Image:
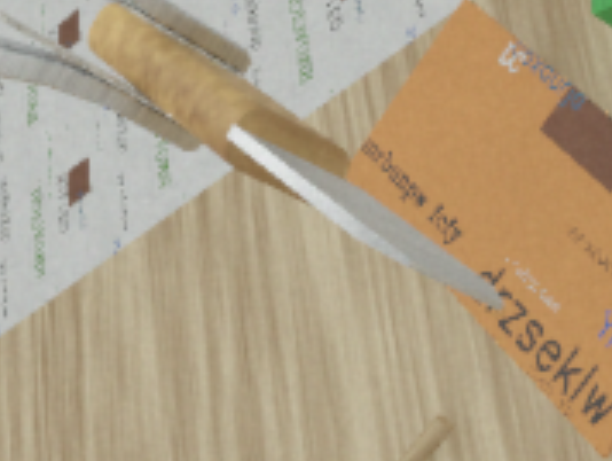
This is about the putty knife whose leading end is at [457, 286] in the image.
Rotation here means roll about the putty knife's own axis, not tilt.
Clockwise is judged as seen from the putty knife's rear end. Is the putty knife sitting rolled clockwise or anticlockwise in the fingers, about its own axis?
clockwise

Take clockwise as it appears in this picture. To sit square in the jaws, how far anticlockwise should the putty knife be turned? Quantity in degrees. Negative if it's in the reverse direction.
-2.9
